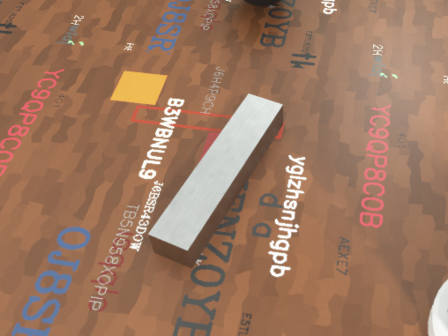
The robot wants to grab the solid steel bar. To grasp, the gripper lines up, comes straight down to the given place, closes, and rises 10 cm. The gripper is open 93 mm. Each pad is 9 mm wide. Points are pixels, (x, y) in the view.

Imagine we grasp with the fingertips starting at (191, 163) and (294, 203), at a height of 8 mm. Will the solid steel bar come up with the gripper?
Yes.
